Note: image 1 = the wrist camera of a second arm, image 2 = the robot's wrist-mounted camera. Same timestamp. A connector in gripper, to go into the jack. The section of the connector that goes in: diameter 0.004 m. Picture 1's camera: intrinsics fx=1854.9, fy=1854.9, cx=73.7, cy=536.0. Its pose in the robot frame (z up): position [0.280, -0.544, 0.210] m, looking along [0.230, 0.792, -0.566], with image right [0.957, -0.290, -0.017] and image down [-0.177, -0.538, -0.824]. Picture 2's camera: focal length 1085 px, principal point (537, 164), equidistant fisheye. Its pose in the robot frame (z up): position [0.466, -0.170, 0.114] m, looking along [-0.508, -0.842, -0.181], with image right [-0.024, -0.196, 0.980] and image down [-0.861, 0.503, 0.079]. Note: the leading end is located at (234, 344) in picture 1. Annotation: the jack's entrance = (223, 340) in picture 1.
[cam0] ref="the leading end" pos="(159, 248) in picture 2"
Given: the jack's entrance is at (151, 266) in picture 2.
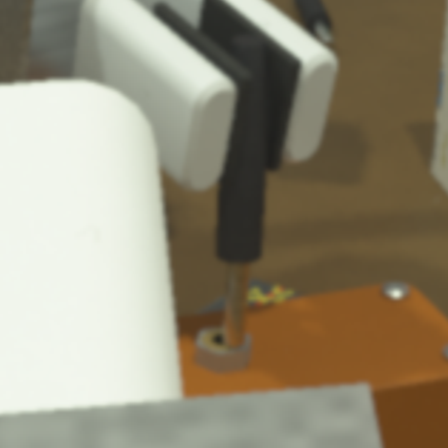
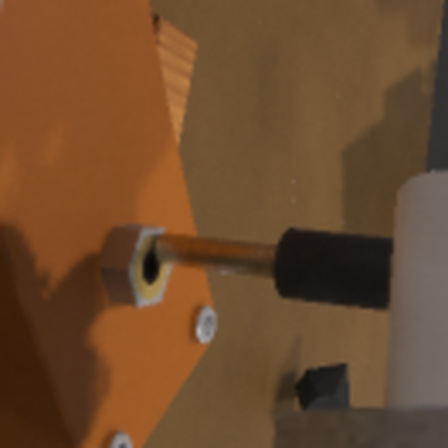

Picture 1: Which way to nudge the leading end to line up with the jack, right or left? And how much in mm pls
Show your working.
Leading end at (234, 344), jack at (223, 340)
Gap along the axis ≈ 0.2 mm
Pushed straight in, it lands at (234, 345)
Its miss has a component of 10.9 px right
Scale that way ≈ 5.44 px/mm
Offset = 10.9 / 5.44 = 2.0 mm
So: left, 2.0 mm
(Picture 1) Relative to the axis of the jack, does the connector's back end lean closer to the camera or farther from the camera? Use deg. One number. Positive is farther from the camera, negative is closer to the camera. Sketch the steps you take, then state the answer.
If it were straight, the connector would be seen about 61° from end-on
It's seen about 63° from end-on
Its back end leans 63 - 61 = 2° farther from the camera, so its leading end points closer to the camera
So: 2
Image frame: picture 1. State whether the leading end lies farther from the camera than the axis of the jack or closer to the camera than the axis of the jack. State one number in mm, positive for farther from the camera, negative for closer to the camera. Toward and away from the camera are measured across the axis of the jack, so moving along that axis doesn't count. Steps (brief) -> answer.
Picture 1: leading end at (234, 344), jack at (223, 340)
Picture 2: leading end at (159, 248), jack at (151, 266)
Let g be the gap along the axis, d the offset away from picture 1's camera, and s the offset to the right in picture 1
s ≈ 2.0 mm
In picture 1 it looks -0.7 mm out along the axis: 0.88 g + 0.48 d = -0.7
In picture 2 it looks 0.7 mm out along the axis: 0.86 g - 0.48 d - 0.15 s = 0.7
Solving: g = 0.2 mm, d = -1.8 mm
So: -1.8
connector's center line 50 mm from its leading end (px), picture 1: (247, 80)
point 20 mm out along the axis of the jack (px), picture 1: (226, 241)
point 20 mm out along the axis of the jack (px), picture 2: (297, 286)
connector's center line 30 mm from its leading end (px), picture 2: (383, 273)
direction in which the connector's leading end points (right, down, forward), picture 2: [-0.98, -0.07, 0.20]
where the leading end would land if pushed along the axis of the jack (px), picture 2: (158, 247)
